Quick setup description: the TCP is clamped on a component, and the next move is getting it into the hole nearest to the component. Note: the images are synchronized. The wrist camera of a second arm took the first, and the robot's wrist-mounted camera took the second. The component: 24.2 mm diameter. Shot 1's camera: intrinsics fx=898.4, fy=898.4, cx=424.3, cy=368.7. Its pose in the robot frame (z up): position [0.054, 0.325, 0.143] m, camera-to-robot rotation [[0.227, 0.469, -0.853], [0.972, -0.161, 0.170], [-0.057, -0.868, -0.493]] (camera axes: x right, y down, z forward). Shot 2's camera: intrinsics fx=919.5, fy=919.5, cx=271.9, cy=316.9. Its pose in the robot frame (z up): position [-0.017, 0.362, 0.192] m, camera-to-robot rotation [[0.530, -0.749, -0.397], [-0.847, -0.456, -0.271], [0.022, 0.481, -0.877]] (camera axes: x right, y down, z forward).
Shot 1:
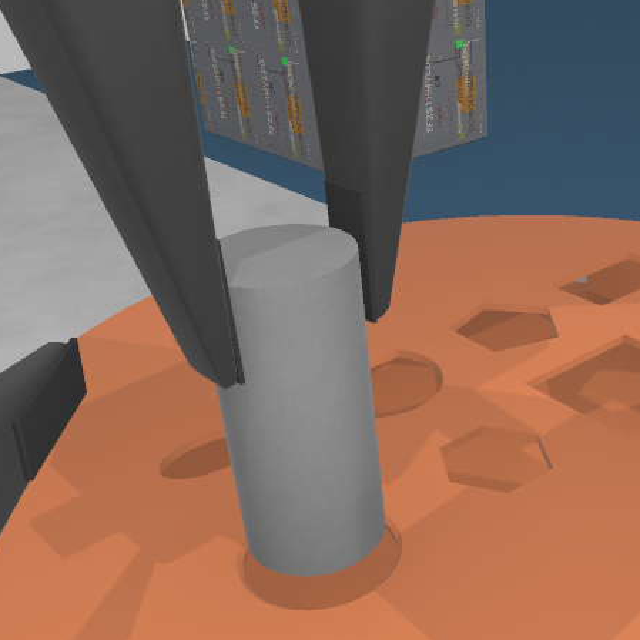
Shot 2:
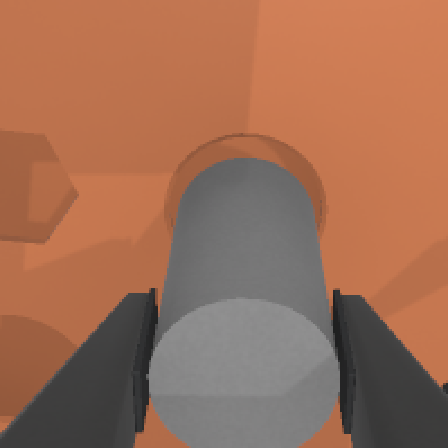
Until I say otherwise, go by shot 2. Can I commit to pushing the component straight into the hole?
Yes. It's lined up and straight, so slide it straight in.
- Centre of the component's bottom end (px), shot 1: (316, 528)
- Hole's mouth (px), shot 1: (319, 550)
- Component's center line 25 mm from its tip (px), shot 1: (298, 407)
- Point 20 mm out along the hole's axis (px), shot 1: (306, 458)
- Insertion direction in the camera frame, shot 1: [0.06, 0.87, 0.49]
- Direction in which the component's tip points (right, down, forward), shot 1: [0.06, 0.87, 0.49]
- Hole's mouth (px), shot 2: (245, 212)
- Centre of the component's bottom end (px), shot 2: (245, 223)
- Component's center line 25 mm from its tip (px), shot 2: (245, 287)
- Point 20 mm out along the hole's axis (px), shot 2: (245, 259)
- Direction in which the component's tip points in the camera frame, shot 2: [-0.02, -0.48, 0.88]
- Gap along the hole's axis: 5.0 mm
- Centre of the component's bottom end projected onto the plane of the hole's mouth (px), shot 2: (245, 212)
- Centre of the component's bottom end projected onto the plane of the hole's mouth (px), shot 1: (319, 550)

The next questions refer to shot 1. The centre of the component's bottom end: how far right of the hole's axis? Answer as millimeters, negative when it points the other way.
0.0
